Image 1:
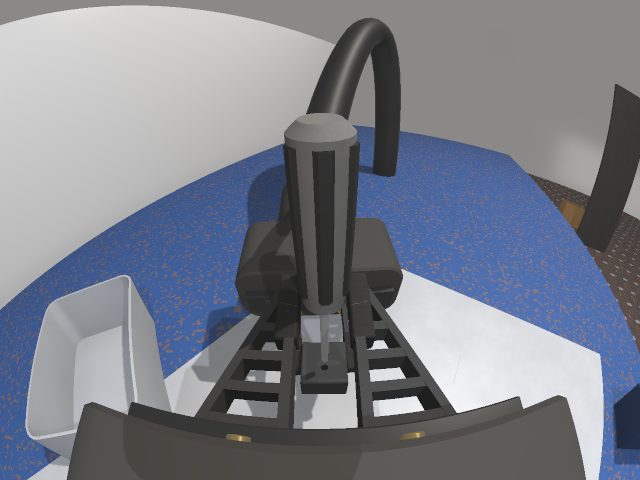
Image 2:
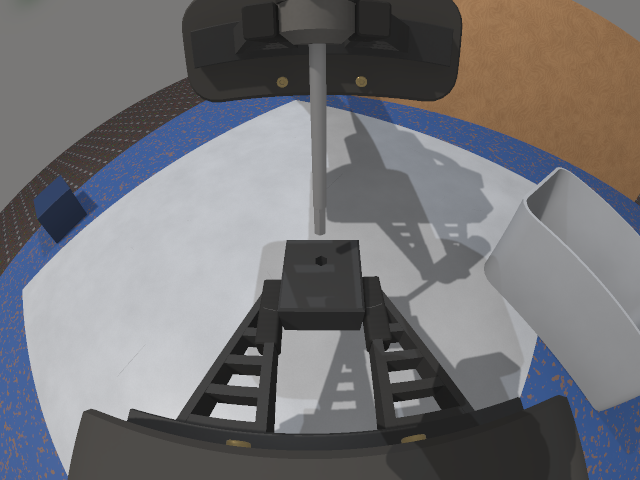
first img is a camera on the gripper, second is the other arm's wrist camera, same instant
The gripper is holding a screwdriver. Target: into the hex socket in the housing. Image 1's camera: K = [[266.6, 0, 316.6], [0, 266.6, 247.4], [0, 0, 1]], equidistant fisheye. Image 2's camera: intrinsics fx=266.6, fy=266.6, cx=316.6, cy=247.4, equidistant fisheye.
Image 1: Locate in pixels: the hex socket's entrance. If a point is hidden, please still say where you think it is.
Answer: [324, 367]
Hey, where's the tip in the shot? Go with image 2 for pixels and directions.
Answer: [320, 232]
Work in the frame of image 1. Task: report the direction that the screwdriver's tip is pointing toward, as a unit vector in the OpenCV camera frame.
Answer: [0.03, 0.74, 0.67]
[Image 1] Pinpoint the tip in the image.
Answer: [324, 359]
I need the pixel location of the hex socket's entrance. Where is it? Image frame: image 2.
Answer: [321, 260]
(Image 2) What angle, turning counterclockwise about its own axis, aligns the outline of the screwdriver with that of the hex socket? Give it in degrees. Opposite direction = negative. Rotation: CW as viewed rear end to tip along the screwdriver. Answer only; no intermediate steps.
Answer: 4
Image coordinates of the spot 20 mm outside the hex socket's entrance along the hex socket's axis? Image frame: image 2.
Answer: [319, 219]
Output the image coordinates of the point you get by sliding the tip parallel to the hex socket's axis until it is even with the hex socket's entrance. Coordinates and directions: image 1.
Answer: [324, 370]
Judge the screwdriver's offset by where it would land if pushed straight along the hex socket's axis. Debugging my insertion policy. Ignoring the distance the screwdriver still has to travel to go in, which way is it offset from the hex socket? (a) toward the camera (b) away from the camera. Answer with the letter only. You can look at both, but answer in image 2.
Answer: b
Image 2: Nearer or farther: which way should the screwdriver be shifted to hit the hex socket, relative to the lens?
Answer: Nearer
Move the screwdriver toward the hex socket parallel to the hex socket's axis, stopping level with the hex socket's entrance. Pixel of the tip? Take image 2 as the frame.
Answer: [321, 256]
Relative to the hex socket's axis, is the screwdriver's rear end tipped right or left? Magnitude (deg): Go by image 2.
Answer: right, 1°
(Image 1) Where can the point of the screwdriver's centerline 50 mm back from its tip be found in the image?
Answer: [324, 308]
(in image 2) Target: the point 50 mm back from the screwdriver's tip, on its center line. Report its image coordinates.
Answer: [317, 63]
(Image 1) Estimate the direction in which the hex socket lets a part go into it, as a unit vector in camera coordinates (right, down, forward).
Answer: [0.01, 0.83, 0.56]
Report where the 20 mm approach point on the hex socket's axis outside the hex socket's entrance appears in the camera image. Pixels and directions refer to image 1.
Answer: [324, 348]
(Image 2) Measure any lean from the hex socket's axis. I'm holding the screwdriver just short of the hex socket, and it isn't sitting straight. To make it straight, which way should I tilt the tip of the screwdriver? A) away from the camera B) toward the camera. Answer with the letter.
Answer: A
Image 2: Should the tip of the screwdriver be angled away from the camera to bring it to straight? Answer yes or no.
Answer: yes
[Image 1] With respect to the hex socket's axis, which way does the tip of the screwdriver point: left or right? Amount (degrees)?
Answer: right, 1°
